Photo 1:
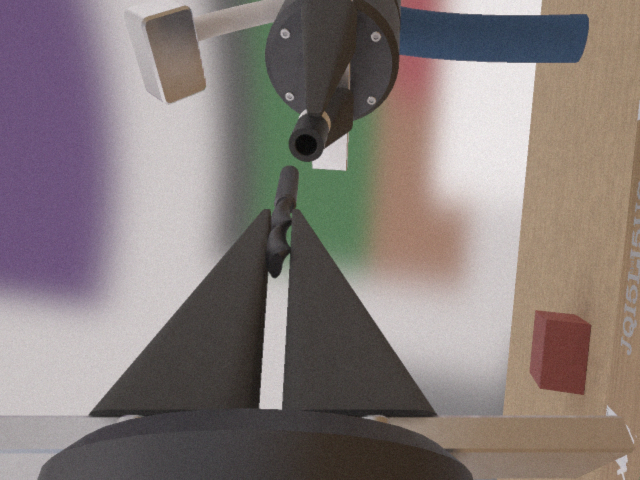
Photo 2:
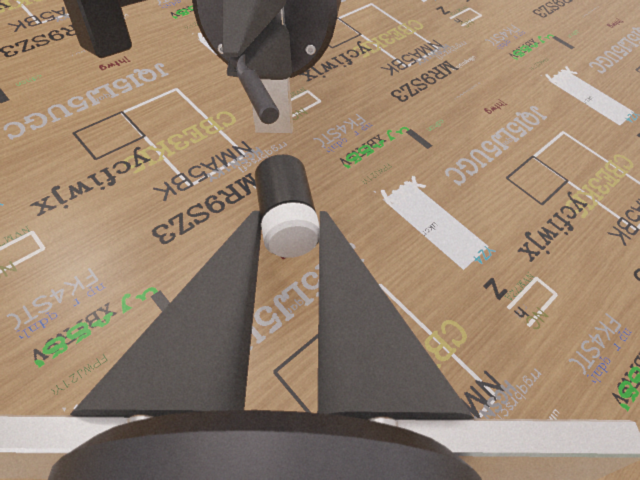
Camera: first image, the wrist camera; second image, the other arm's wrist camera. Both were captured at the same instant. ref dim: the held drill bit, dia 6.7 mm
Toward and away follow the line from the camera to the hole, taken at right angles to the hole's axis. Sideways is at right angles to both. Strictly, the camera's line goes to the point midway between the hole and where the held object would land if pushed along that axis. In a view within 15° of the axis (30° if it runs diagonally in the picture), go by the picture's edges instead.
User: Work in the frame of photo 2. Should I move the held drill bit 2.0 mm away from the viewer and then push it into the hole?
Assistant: No. Tilt the held drill bit's tail end 9.3° to the right and 7.2° toward the viewer, pivoting on its leading end. Then make that move, and slide it straight in.
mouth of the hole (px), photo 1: (306, 145)
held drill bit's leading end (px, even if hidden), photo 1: (289, 173)
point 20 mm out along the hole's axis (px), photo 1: (297, 167)
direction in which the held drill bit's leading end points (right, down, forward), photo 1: [-0.01, -0.45, 0.90]
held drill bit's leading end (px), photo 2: (269, 115)
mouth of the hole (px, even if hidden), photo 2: (280, 174)
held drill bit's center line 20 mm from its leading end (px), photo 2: (255, 89)
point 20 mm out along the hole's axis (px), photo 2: (271, 130)
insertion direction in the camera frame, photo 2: [0.19, 0.76, -0.62]
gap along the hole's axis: 25.2 mm
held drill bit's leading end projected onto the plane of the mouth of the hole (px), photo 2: (280, 168)
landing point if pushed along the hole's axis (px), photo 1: (301, 145)
